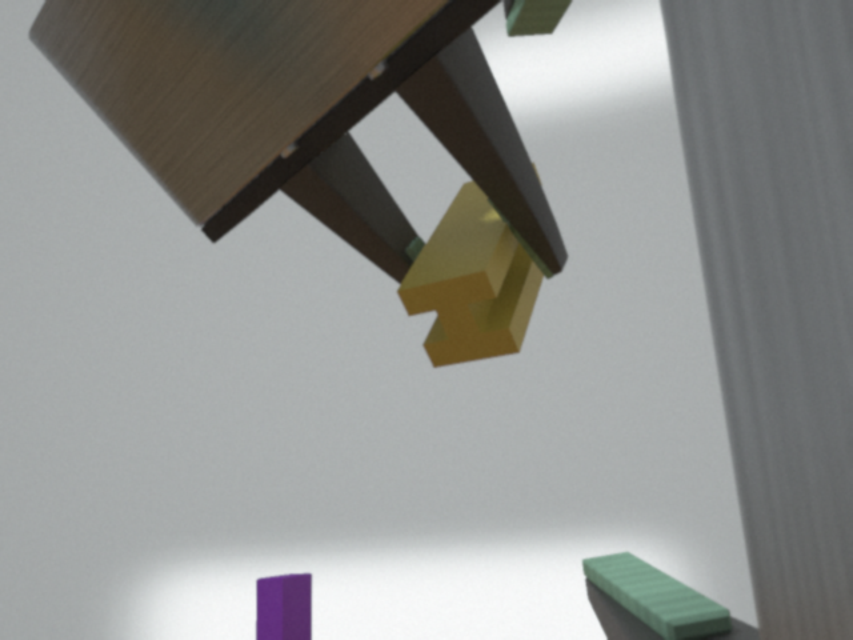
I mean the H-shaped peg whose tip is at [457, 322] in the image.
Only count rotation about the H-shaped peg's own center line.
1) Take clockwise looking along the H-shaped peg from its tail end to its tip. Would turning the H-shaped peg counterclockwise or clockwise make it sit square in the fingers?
Clockwise
